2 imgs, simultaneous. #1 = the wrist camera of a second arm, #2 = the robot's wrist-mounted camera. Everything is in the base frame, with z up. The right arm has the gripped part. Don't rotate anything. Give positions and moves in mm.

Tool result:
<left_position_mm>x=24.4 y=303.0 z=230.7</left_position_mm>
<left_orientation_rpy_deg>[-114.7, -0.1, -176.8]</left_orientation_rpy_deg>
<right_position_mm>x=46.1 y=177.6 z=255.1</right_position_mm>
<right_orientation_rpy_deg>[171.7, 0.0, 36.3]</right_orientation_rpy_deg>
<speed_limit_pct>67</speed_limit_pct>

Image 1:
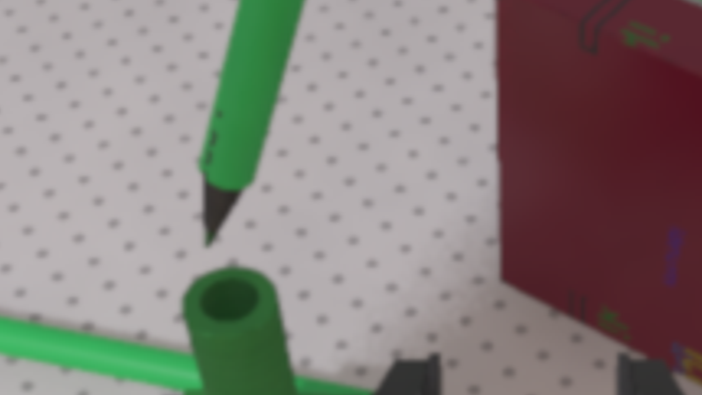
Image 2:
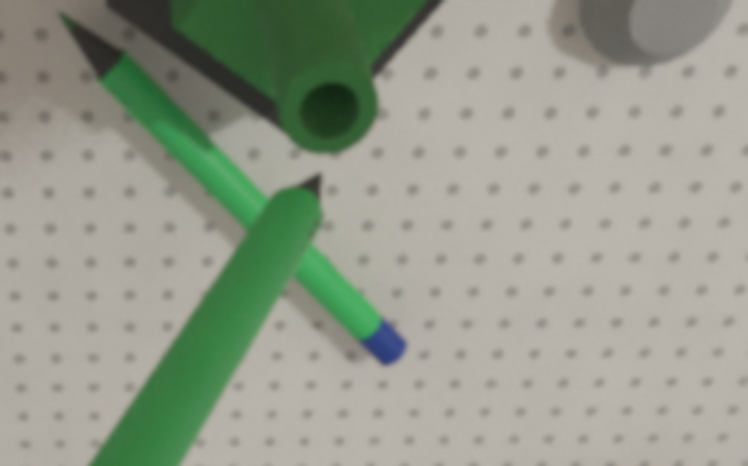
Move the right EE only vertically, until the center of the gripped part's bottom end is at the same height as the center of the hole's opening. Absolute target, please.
x=46.1 y=177.6 z=250.9
